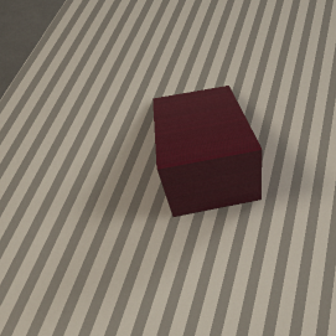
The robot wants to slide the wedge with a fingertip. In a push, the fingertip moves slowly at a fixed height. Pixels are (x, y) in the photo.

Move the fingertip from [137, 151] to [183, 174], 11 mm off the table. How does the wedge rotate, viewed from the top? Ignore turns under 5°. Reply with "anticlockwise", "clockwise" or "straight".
anticlockwise
